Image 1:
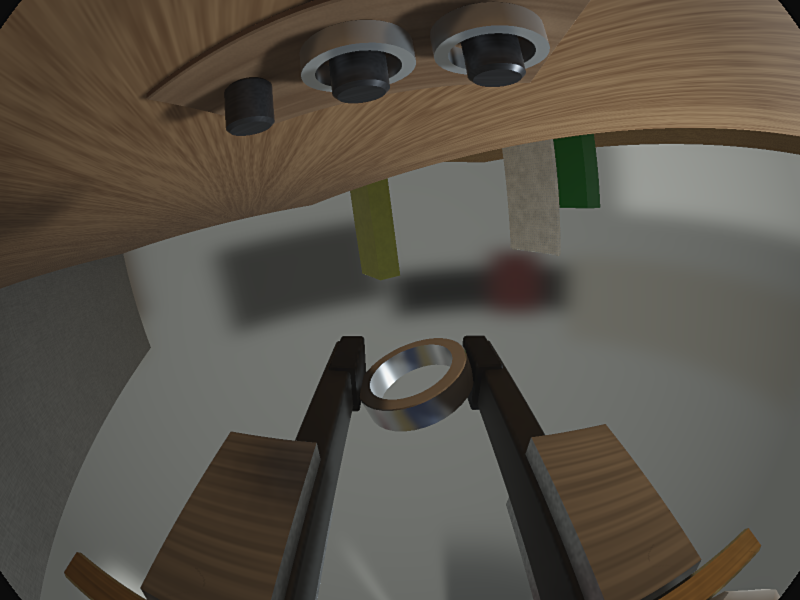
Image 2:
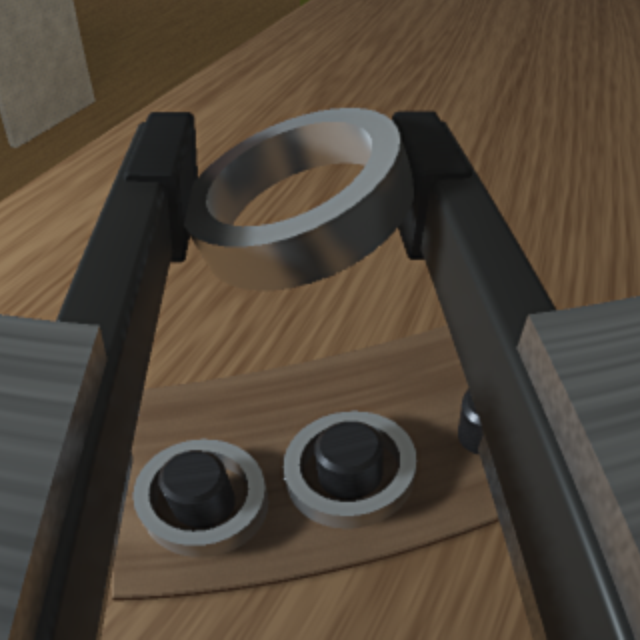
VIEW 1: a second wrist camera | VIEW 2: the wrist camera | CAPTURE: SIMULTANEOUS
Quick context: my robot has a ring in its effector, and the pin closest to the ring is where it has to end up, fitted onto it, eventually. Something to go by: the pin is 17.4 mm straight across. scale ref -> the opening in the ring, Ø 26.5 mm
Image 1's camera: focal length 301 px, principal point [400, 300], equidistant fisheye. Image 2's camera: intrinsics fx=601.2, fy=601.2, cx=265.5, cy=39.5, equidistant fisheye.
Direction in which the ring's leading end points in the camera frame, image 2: [0.38, 0.89, 0.27]
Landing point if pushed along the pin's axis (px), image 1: [371, 77]
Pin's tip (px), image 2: [348, 443]
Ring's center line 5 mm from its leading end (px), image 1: [416, 382]
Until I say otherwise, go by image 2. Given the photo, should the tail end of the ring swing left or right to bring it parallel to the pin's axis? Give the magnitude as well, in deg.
Right, 15 deg
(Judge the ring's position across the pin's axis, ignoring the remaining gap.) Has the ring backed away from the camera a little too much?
No
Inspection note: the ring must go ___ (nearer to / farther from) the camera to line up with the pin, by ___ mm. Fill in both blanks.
Farther from, 12.2 mm
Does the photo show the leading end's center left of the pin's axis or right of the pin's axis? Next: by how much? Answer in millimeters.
Left, 3.9 mm
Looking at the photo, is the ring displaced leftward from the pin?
Yes
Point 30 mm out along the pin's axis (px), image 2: [343, 372]
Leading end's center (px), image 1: [410, 369]
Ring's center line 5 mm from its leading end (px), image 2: [295, 187]
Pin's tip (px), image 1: [361, 95]
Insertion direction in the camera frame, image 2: [0.12, 0.95, 0.30]
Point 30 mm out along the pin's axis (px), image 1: [373, 188]
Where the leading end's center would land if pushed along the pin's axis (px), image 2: [336, 484]
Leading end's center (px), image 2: [307, 212]
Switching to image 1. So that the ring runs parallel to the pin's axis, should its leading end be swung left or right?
Right
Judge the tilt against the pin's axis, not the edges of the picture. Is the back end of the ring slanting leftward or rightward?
It slants rightward.
